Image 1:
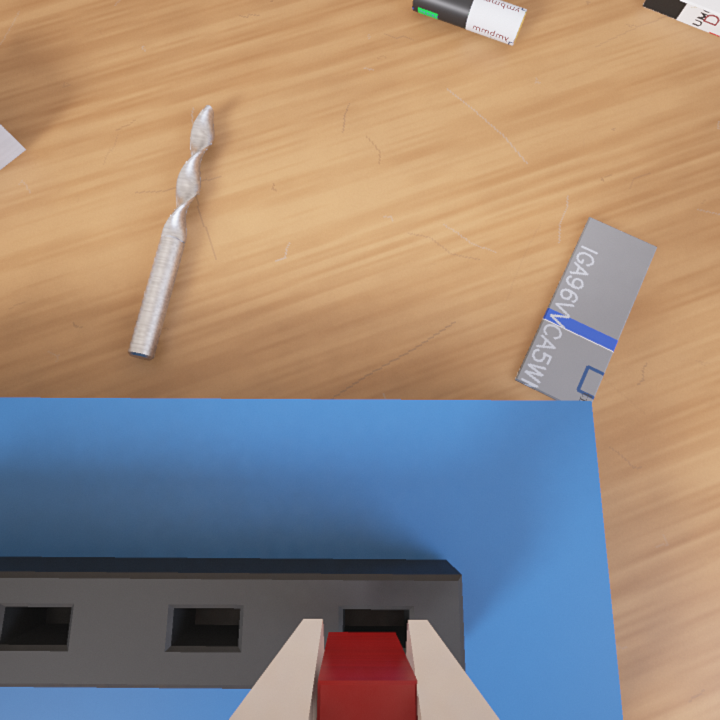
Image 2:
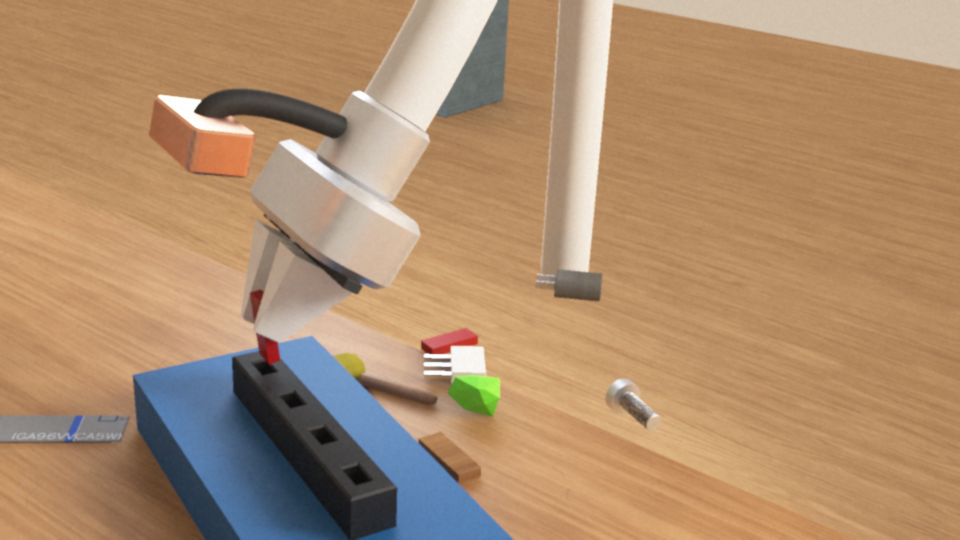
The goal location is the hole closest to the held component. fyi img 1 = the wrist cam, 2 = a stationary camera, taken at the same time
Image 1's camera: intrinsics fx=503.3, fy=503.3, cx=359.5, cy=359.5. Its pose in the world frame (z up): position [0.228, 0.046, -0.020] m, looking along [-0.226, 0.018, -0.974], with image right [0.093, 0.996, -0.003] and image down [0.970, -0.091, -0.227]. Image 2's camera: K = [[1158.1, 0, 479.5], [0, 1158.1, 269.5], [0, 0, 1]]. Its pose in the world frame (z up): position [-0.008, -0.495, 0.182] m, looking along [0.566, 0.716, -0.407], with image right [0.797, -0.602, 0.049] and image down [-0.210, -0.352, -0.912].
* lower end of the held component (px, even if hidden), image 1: [361, 650]
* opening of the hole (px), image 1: [376, 629]
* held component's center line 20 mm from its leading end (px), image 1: [364, 673]
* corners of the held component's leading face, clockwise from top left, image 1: [330, 634], [392, 634], [393, 666], [330, 665]
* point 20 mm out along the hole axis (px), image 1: [379, 658]
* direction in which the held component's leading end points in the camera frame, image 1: [-0.02, 0.33, 0.94]
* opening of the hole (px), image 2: [264, 366]
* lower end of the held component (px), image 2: [270, 357]
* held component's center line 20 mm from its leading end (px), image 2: [265, 327]
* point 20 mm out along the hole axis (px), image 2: [263, 336]
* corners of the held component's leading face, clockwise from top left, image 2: [260, 354], [270, 351], [279, 361], [269, 364]
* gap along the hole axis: 7 mm
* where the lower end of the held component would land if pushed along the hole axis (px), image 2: [270, 368]
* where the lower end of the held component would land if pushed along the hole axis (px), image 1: [361, 639]
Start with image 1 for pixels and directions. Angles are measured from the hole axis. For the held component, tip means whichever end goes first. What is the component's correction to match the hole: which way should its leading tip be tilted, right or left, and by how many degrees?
Right, 2 degrees
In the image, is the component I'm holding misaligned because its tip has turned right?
No
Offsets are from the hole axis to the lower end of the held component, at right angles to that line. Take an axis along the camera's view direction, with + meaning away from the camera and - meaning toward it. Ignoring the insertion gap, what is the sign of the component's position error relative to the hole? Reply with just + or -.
+
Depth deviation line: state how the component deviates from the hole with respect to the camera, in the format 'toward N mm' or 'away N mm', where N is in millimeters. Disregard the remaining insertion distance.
away 2 mm
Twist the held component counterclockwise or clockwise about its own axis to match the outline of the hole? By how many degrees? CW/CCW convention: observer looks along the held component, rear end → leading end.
0°
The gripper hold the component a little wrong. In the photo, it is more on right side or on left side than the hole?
Left side
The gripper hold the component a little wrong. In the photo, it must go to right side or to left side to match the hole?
Right side
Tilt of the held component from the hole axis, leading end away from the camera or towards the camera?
away
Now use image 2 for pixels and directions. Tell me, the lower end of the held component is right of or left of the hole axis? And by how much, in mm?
right, 3 mm
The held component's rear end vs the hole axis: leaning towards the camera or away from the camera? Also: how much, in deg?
towards, 1°
